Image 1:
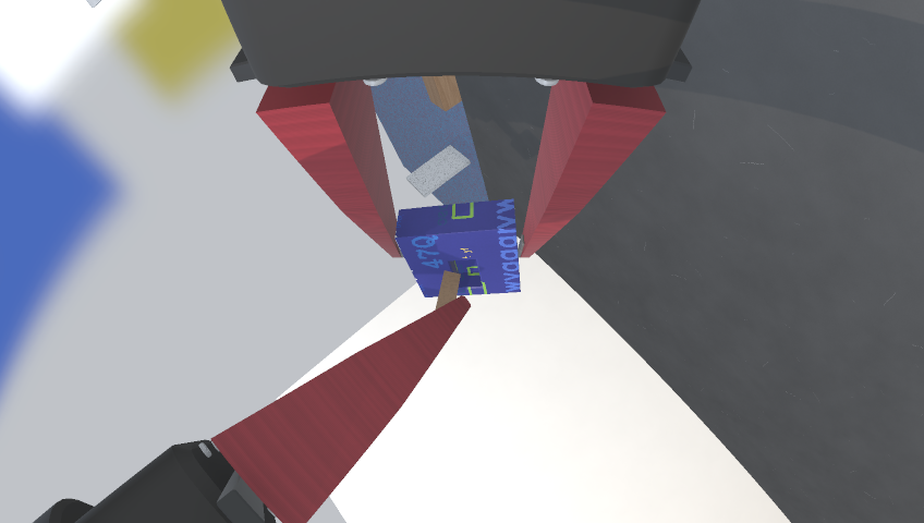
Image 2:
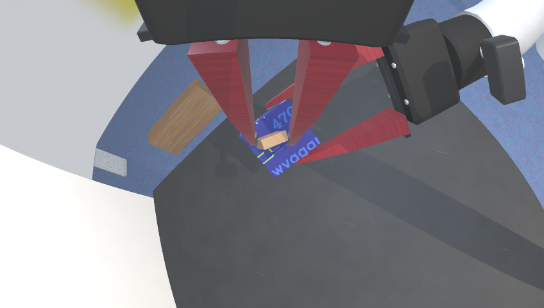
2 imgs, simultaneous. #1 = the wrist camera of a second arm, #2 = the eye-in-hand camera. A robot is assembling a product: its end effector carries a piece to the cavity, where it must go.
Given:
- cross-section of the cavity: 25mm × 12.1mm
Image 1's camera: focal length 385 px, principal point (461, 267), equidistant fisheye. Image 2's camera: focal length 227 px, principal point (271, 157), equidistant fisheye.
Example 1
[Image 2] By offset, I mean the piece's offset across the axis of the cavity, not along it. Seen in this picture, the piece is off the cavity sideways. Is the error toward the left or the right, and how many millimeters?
Toward the left, 8 mm

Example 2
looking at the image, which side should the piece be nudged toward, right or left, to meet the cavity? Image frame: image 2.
right

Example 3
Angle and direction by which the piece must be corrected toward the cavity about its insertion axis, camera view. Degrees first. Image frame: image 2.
20° counterclockwise

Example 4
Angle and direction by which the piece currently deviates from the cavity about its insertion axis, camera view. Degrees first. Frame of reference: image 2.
20° clockwise

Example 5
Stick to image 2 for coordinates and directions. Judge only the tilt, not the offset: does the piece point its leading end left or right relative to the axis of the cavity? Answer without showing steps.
left

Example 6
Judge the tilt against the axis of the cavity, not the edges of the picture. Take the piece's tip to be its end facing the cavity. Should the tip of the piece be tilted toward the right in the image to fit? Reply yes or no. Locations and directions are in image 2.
yes

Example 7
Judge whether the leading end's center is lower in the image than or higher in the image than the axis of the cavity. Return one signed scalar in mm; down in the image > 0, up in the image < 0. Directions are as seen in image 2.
-5

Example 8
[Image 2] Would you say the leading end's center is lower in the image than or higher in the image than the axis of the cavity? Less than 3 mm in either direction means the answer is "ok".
higher

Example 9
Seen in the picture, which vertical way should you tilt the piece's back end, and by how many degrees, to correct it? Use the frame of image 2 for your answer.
Down, 13°

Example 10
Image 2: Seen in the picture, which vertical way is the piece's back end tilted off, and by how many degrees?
Up, 13°

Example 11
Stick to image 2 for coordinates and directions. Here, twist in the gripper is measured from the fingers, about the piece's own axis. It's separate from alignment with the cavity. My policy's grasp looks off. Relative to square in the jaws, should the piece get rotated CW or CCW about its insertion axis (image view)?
CW
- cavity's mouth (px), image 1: (466, 275)
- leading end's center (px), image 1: (448, 287)
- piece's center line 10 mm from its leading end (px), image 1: (445, 302)
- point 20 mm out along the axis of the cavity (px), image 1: (465, 313)
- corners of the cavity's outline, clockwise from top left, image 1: (449, 261), (475, 259), (482, 287), (458, 288)
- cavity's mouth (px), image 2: (275, 144)
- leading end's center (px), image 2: (266, 139)
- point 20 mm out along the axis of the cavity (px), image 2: (277, 150)
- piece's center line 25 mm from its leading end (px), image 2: (274, 140)
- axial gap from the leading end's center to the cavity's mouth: 4 mm
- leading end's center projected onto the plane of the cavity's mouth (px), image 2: (266, 138)
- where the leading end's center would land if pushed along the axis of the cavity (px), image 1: (449, 279)

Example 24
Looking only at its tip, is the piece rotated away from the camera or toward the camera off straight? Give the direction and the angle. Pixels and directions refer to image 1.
Away from the camera, 16°

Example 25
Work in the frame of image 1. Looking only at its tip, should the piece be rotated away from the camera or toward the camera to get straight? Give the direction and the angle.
Toward the camera, 16°
